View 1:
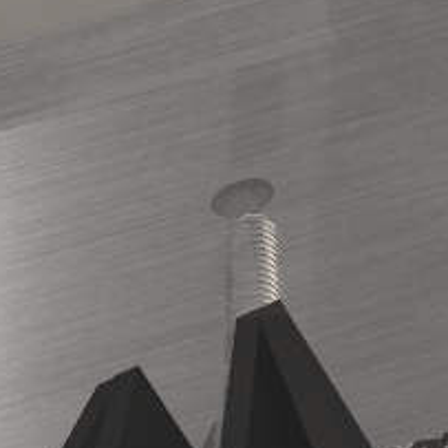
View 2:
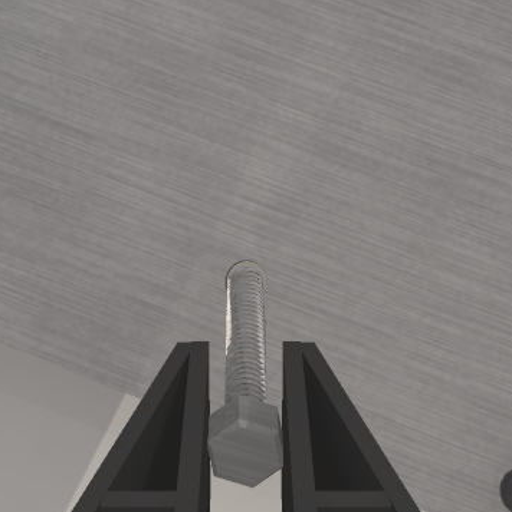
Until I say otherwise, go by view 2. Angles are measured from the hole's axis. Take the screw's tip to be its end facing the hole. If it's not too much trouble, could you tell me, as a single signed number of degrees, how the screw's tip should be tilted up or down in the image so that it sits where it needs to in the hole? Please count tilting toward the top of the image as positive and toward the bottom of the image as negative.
-31°
